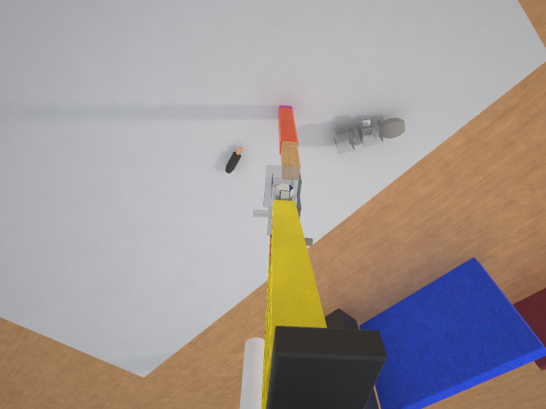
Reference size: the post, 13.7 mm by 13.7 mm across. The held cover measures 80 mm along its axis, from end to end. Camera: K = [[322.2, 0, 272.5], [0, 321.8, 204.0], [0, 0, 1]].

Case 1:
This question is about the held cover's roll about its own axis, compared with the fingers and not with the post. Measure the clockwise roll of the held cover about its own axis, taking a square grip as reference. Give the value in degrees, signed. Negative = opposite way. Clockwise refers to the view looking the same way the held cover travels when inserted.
0
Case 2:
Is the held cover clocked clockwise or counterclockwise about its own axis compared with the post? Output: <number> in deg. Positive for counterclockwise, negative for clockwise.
1
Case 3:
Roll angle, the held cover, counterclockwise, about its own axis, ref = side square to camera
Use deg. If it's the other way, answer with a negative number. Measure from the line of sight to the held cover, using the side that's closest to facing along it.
-7
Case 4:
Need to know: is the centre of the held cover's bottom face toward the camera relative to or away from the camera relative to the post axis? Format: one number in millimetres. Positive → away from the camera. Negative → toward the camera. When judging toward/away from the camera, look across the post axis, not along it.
0.5
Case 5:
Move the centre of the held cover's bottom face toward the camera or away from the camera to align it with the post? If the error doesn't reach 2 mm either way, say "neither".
neither
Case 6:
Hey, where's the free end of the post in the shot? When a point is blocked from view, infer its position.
(291, 171)
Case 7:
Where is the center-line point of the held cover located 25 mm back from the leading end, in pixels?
(282, 198)
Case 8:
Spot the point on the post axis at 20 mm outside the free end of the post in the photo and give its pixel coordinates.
(292, 184)
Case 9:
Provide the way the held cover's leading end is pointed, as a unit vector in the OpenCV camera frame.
[0.00, -0.54, 0.84]
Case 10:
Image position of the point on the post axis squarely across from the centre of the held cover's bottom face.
(291, 179)
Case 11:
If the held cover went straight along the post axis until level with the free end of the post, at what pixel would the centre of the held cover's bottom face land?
(281, 173)
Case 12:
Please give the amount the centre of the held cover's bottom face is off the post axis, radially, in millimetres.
7.8 mm
